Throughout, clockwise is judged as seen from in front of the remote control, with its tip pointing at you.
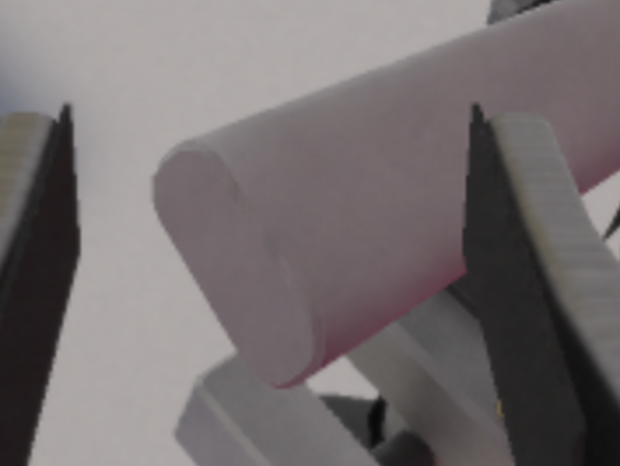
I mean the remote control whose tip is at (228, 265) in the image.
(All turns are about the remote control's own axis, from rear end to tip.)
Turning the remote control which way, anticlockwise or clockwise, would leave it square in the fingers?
anticlockwise
